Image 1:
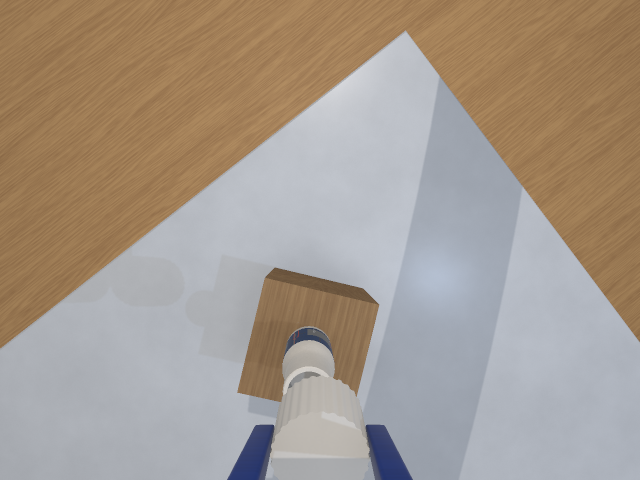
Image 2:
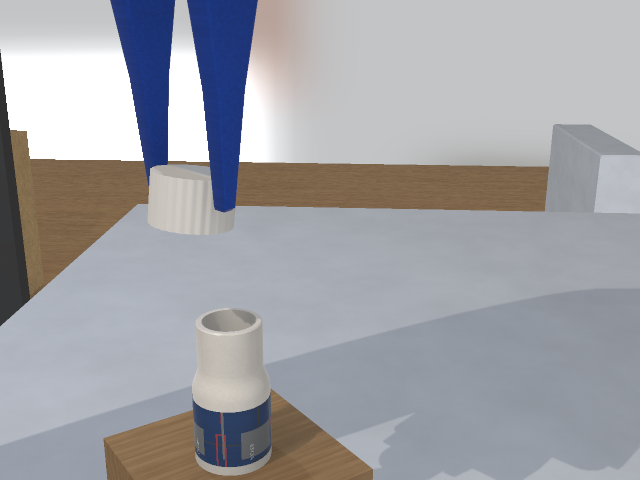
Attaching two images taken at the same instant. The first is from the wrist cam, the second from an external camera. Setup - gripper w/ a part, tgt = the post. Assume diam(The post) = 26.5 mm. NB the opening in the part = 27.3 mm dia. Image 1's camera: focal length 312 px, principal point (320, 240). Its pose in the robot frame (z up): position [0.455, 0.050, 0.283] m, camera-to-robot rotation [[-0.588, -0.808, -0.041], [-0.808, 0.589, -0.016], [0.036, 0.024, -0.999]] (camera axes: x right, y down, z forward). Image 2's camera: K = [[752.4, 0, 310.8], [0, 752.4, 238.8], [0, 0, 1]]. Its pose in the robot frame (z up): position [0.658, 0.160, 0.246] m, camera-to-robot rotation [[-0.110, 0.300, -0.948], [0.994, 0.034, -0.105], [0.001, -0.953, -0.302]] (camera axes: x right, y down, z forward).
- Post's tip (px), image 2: (229, 320)
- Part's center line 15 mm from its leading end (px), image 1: (320, 446)
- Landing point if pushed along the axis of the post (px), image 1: (317, 366)
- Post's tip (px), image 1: (308, 392)
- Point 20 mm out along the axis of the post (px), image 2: (227, 272)
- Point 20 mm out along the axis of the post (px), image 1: (308, 415)
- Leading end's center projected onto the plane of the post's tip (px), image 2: (196, 327)

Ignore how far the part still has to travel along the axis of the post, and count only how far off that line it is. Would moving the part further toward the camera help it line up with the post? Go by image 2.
No

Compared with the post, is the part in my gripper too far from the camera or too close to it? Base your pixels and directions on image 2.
It's too close to the camera.

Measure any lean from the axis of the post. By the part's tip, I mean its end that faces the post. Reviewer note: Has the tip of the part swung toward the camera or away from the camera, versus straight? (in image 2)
The tip has swung 2.6° toward the camera.
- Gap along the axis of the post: 41.7 mm

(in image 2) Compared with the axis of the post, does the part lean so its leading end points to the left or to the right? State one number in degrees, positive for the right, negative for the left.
-6.3
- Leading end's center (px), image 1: (320, 414)
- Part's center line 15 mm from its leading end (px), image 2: (193, 184)
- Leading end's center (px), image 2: (190, 224)

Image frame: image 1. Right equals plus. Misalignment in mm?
4.7 mm

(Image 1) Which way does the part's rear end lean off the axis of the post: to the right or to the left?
Left

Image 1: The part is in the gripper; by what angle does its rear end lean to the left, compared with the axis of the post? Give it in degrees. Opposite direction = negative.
2.3

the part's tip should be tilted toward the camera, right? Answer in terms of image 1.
no

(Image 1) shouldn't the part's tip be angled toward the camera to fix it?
no
